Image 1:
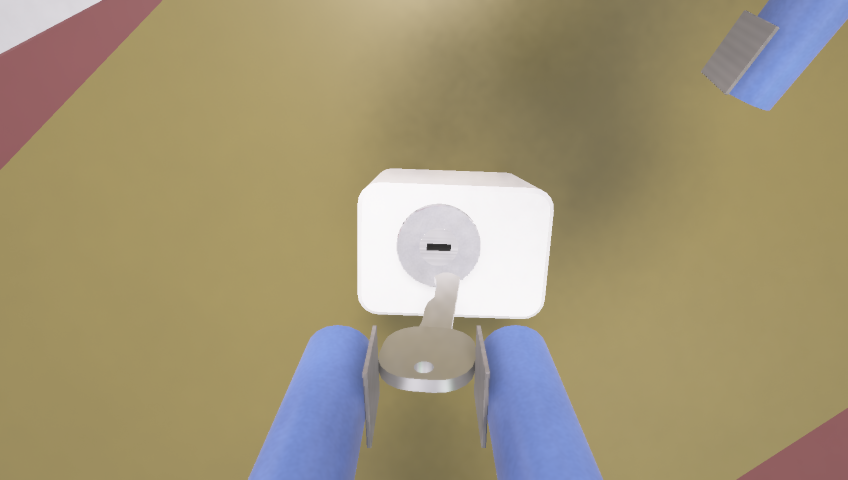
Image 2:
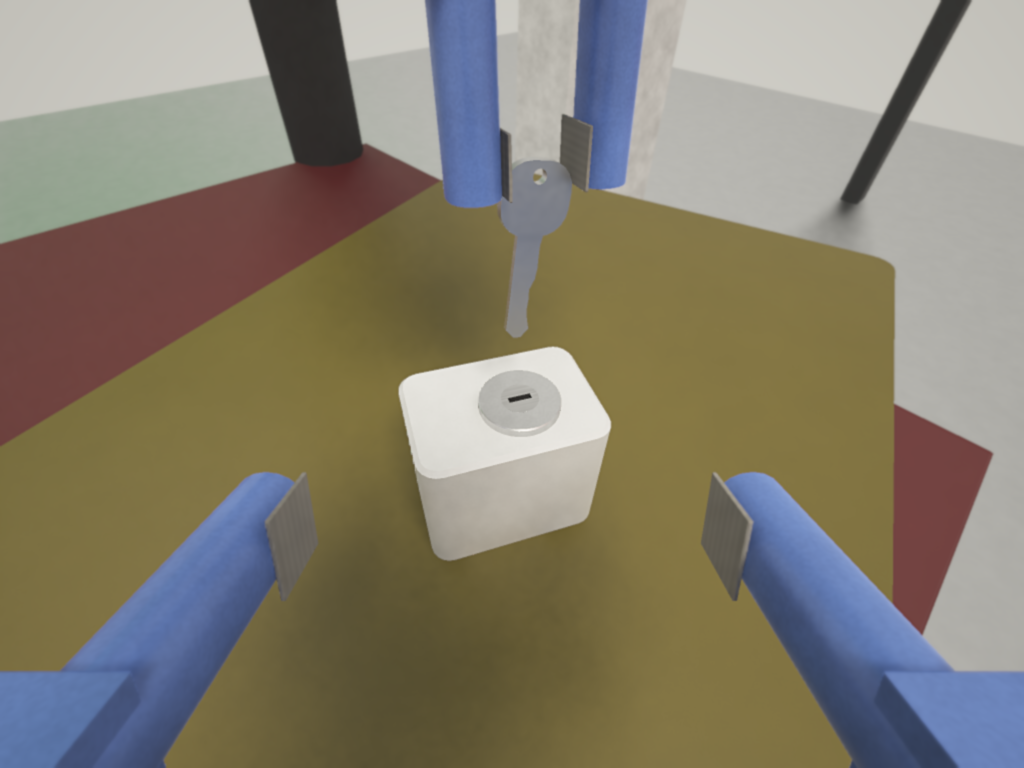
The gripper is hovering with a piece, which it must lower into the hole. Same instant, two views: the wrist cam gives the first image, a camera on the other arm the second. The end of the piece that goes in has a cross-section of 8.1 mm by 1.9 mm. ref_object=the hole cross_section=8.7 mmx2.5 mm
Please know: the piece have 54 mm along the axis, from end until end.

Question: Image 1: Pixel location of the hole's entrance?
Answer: (438, 247)
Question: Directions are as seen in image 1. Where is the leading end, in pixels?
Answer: (447, 275)
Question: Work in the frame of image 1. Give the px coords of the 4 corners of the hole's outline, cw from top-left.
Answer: (426, 243), (450, 244), (450, 251), (426, 250)
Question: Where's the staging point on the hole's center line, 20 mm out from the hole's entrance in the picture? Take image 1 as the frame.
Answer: (440, 262)
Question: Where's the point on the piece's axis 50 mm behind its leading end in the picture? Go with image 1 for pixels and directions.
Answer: (423, 373)
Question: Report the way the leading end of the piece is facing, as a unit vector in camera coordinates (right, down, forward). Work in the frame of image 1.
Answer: [0.13, -0.33, 0.94]
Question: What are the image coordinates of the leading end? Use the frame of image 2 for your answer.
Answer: (515, 335)
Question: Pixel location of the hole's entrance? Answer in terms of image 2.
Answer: (519, 398)
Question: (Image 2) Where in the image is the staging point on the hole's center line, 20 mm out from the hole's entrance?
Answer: (521, 357)
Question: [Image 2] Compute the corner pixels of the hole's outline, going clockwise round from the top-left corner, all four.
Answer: (507, 398), (529, 393), (532, 397), (509, 403)
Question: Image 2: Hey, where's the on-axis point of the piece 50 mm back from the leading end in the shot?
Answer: (537, 175)
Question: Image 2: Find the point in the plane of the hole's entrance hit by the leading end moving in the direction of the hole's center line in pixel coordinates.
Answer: (513, 396)
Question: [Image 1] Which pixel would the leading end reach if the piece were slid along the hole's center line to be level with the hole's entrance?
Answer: (443, 250)
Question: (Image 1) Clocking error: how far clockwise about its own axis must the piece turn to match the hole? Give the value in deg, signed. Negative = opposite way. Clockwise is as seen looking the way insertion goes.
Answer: 2
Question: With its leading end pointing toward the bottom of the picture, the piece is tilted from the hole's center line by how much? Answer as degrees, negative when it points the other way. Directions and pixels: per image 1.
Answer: -5
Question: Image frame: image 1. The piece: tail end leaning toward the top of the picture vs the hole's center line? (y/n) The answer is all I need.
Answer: no
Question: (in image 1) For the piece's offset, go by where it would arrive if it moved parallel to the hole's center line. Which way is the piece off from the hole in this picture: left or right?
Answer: right
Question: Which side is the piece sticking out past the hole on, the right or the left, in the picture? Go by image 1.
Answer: right
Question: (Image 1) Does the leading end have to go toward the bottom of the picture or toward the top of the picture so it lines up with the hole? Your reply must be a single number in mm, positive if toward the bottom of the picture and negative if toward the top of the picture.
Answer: -1.4
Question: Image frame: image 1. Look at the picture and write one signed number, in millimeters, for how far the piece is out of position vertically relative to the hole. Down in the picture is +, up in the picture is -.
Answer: +1.4 mm
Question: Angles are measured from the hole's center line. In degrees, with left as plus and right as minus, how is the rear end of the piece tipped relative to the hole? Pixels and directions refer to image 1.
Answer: +8°
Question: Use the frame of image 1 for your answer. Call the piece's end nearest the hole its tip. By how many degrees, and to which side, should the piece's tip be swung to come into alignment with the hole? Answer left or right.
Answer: 8 degrees, left
